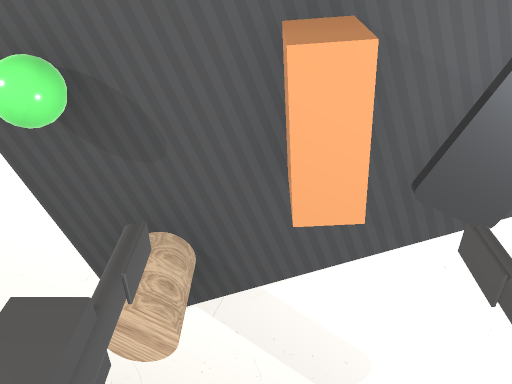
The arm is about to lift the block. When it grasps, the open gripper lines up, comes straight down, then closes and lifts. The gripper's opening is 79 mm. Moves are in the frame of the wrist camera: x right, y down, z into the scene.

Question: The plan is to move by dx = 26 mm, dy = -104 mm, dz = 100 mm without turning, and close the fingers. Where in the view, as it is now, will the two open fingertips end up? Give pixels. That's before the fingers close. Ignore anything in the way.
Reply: (252, 3) and (413, 2)

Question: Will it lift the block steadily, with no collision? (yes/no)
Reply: no

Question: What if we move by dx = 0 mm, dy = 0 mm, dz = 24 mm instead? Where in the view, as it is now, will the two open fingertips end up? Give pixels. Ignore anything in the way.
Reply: (168, 227) and (423, 228)
